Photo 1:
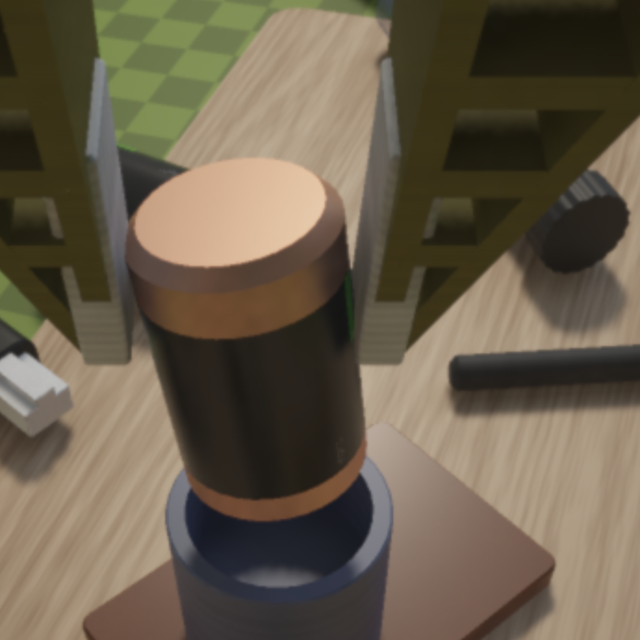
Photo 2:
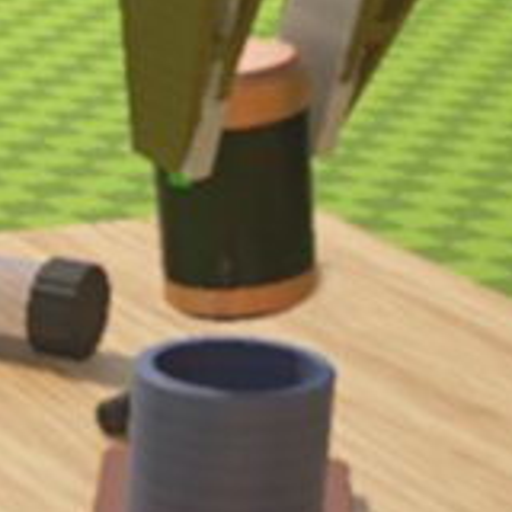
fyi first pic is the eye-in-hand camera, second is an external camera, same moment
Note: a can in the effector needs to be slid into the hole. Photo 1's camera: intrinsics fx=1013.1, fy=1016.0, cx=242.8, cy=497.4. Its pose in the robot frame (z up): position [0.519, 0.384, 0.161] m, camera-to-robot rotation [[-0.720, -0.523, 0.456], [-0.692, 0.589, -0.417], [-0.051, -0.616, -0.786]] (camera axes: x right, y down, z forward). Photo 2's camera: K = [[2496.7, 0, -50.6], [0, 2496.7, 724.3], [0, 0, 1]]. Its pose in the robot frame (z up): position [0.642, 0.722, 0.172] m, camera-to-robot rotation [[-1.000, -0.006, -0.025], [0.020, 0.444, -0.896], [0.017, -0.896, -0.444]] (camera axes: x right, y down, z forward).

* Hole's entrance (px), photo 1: (278,507)
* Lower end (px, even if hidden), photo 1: (276,461)
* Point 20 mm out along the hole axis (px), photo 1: (275,417)
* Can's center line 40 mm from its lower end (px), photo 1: (230,213)
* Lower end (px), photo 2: (241,300)
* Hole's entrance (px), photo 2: (235,364)
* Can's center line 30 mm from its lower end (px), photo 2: (229,122)
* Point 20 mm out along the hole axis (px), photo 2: (243,248)
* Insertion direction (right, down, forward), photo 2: [-0.02, 0.90, 0.44]
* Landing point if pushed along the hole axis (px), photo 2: (236,365)
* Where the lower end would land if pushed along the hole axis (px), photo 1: (278,509)
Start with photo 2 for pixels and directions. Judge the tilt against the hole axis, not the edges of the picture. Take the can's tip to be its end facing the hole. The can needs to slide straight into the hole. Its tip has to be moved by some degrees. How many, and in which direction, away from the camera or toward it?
2 degrees, toward the camera.
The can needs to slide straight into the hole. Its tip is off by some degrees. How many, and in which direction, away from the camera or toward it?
2 degrees, away from the camera.
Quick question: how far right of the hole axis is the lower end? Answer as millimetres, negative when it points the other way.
0.2
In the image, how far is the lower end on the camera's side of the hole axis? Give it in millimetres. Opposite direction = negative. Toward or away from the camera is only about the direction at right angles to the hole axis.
0.2
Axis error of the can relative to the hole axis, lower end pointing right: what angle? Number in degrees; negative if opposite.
7
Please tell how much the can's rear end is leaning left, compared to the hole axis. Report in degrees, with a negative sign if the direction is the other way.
7
